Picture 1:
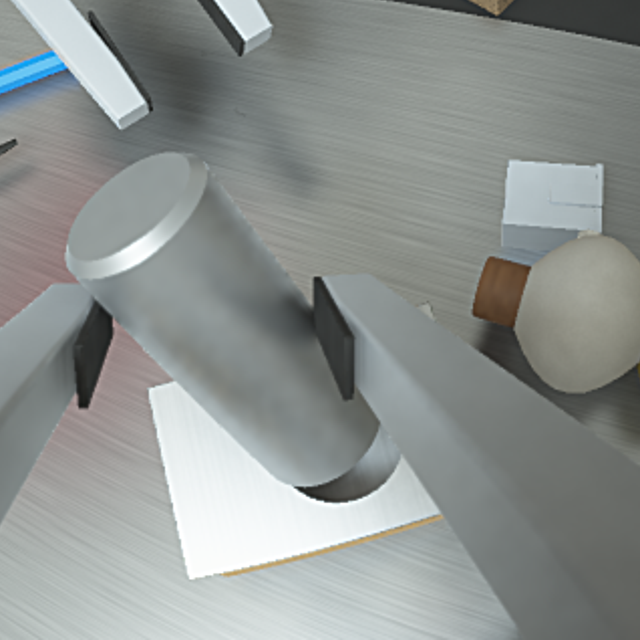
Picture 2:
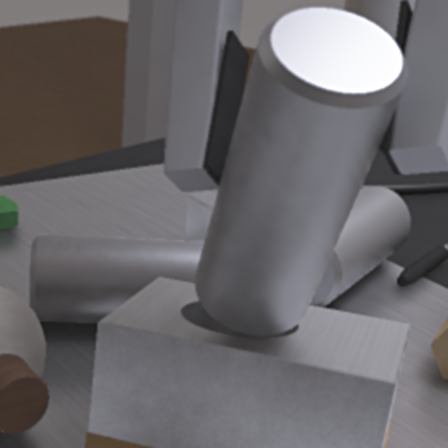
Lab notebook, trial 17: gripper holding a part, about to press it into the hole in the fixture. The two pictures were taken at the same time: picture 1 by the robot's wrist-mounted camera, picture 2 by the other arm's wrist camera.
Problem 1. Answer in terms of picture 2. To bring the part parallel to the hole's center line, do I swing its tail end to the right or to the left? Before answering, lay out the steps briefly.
Tip at [250, 294]
50 mm back along its center line: [305, 137]
If it were straight, that would be at [282, 83]
The difference has a component of 28.7 px to the right
At about 4.67 px/mm, that's 28.7 / 4.67 = 6.1 mm
Its tail end leans asin(6.1 / 50) = 7° that way, so its tip points to the left
So: Left
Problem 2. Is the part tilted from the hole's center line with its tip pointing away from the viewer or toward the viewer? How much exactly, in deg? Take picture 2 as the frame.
33 deg away
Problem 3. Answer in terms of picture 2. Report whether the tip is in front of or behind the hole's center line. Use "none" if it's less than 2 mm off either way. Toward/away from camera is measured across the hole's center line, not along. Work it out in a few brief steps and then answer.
Tip at [250, 294], hole at [239, 317]
Gap along the axis ≈ 6.9 mm
Pushed straight in, it lands at [246, 320]
Its miss has a component of 1.7 px toward the viewer
Scale that way ≈ 1.19 px/mm
Offset = 1.7 / 1.19 = 1.4 mm
So: none
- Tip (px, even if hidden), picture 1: [323, 432]
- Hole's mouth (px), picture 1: [337, 437]
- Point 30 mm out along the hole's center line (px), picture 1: [320, 422]
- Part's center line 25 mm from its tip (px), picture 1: [266, 368]
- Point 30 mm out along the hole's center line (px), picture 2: [257, 199]
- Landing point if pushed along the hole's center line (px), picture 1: [327, 435]
